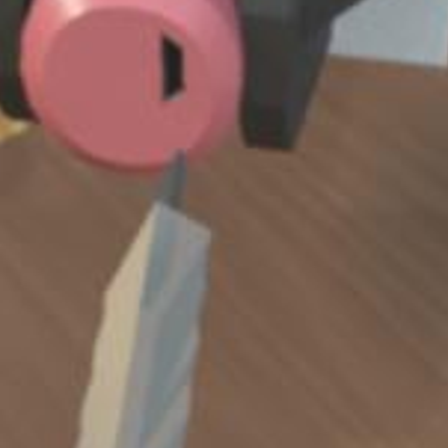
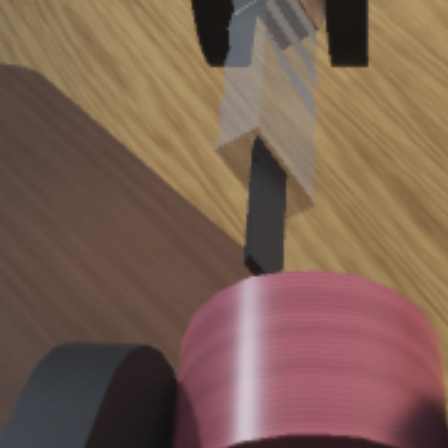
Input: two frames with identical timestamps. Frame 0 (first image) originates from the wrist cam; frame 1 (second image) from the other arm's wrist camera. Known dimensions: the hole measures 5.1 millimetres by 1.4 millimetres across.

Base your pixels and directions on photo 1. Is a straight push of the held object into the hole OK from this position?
No. Turn the held object 28° counterclockwise, as seen from its rear end. Move the held object 1 mm left and 3 mm toward the camera. Then guide it straight in.
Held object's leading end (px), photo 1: (172, 171)
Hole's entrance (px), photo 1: (172, 70)
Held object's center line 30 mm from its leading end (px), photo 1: (131, 423)
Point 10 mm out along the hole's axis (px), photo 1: (162, 134)
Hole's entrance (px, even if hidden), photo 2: (260, 328)
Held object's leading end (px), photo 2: (260, 275)
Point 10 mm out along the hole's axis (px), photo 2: (264, 237)
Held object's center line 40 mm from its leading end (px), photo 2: (276, 12)
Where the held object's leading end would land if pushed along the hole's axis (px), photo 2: (256, 362)
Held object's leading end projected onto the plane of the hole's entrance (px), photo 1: (182, 110)
